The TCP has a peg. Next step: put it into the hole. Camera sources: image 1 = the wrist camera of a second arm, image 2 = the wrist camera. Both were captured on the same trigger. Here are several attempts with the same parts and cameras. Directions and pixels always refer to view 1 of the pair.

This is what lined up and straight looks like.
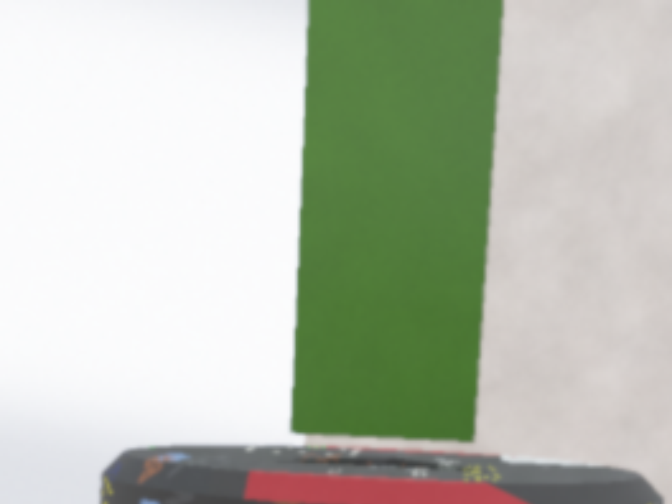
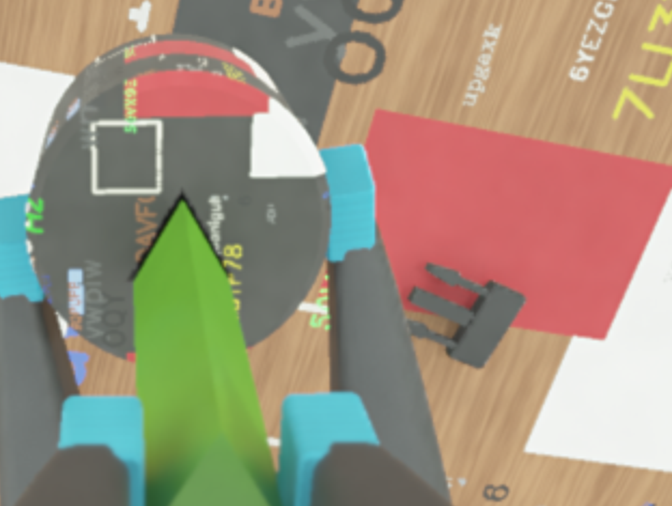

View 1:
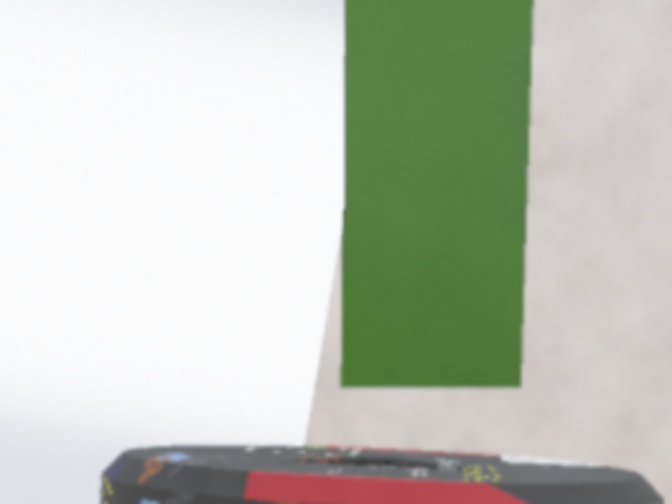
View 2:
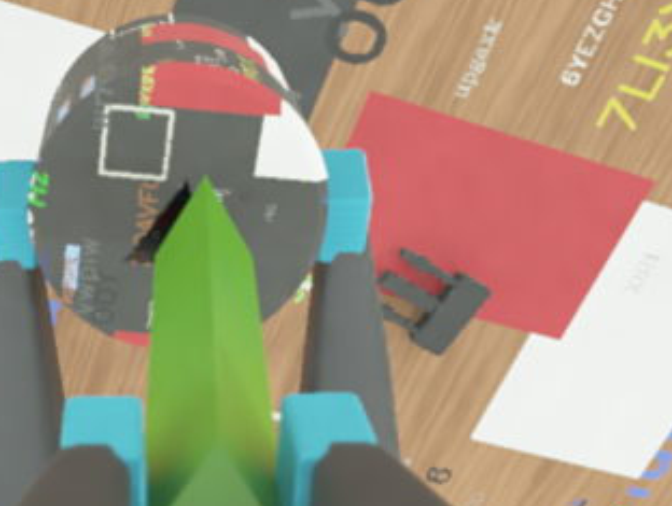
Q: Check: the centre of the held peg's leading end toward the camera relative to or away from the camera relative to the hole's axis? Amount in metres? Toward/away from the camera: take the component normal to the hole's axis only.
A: Away, 0.0048 m
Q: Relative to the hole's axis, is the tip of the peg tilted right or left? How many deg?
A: Right, 2°
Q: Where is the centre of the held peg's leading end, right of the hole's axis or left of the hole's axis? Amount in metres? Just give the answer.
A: Right, 0.0039 m
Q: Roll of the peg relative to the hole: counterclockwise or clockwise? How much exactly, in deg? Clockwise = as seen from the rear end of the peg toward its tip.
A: Counterclockwise, 6°
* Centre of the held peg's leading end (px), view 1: x=426, y=387
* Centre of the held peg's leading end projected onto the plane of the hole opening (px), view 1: x=421, y=461
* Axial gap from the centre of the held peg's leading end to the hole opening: 0.0075 m
